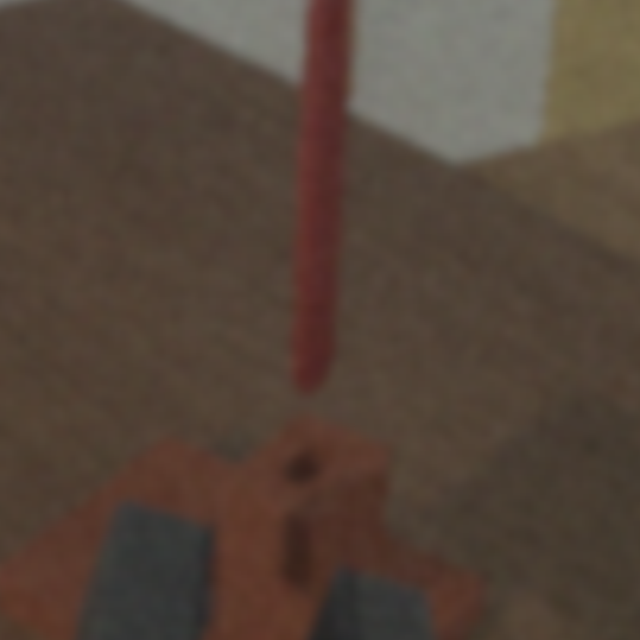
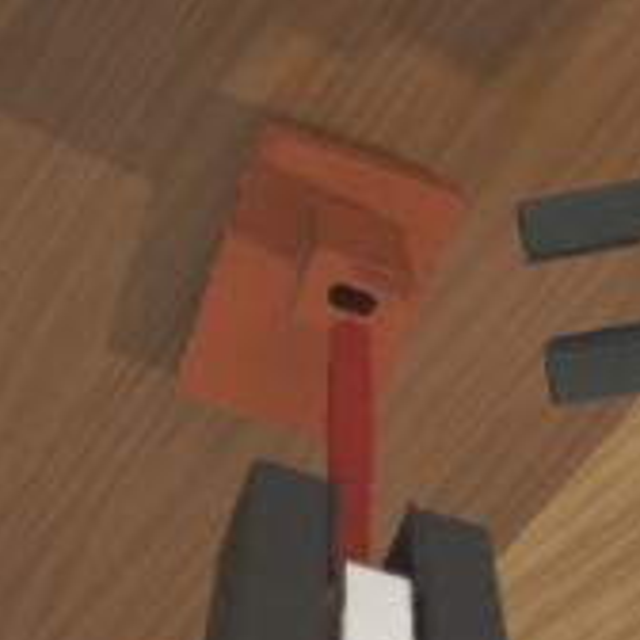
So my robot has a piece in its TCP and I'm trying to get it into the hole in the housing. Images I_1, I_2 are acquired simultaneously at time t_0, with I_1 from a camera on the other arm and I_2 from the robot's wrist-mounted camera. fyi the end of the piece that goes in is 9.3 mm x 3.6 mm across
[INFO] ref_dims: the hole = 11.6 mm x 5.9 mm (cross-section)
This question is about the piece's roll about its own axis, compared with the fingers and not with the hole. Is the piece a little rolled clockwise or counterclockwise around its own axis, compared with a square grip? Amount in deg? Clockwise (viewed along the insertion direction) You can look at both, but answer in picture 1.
0°

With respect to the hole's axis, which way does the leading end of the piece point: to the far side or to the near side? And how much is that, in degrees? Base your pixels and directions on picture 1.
0°

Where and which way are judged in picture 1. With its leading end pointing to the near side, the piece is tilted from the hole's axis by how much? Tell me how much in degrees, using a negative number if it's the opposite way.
0
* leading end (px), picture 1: (312, 387)
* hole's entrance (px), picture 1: (308, 463)
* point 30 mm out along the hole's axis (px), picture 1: (315, 307)
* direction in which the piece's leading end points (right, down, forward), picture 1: [-0.02, 0.84, 0.54]
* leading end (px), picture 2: (351, 325)
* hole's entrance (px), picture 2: (351, 300)
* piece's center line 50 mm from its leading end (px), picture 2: (351, 431)
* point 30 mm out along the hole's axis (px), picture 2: (351, 353)
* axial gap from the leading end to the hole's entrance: 15.2 mm
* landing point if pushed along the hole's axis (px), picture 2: (351, 300)
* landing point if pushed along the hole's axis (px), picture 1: (308, 463)
